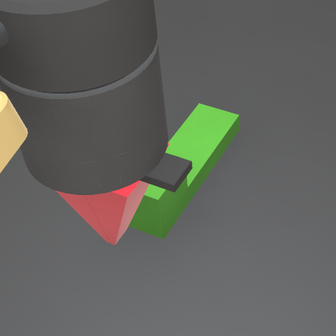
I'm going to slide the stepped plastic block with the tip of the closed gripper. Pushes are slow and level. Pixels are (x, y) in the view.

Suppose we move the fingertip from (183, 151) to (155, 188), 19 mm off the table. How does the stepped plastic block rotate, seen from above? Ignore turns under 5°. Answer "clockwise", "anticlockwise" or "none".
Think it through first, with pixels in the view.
In the view, it goes mostly down.
The center of mass is at (173, 171). Projected to the push's height, it's at (172, 165).
The push's line passes through the center of mass.
Pushing down, through the center of mass, slides it with almost no turn.
Answer: none
